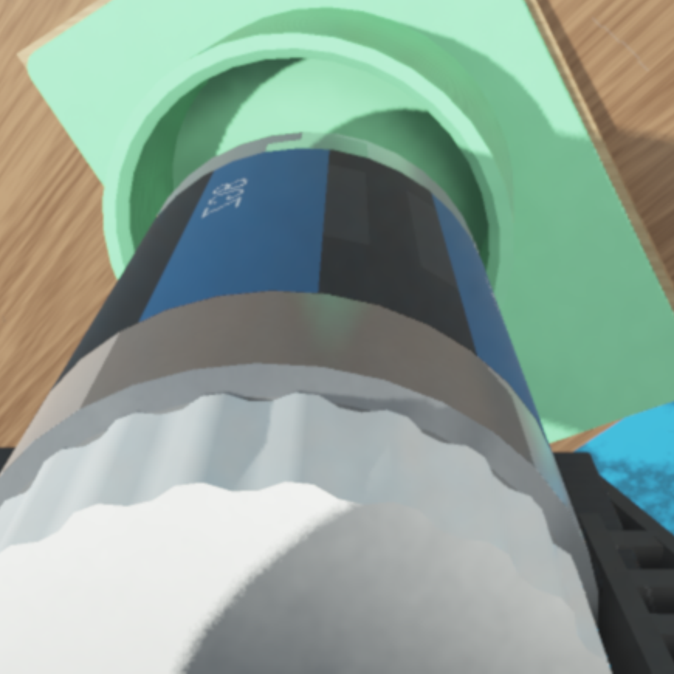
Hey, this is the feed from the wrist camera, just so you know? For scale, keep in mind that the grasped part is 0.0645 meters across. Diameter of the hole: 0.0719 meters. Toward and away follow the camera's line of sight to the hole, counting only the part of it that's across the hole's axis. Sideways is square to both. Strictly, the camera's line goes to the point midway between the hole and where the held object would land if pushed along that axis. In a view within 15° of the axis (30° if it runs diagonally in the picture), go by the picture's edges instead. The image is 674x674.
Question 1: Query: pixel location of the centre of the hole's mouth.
(301, 246)

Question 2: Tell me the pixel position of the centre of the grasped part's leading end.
(311, 295)

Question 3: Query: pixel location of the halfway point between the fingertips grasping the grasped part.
(293, 471)

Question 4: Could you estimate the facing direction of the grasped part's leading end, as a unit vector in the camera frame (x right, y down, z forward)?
[0.01, -0.39, 0.92]

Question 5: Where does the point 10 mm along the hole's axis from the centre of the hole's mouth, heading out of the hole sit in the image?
(289, 268)

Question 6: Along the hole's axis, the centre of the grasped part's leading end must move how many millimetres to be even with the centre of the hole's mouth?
6.3 mm

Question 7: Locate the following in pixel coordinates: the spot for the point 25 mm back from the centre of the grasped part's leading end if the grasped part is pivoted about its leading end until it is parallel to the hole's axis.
(279, 364)

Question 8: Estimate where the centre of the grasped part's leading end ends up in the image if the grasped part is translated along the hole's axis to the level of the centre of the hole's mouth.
(317, 280)

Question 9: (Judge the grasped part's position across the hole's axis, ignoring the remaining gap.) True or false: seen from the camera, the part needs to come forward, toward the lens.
True

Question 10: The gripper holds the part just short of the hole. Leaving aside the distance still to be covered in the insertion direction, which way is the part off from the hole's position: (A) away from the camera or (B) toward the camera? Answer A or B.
A

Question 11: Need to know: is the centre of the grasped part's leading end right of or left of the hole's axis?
Right

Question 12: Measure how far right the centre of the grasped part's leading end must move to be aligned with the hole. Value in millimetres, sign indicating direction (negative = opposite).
-5.9

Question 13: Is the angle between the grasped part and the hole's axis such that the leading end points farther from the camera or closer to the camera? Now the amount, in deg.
6 degrees farther

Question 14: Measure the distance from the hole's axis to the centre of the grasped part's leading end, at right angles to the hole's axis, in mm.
7.8
